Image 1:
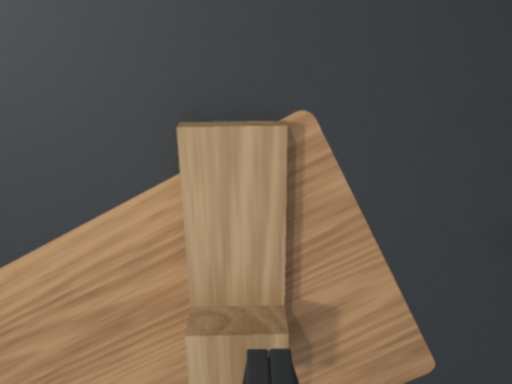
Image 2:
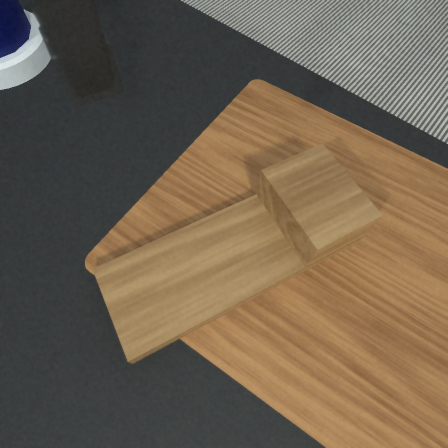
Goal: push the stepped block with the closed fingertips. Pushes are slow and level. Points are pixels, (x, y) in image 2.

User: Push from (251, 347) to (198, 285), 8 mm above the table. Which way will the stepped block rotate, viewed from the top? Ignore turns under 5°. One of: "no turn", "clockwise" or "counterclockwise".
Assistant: clockwise
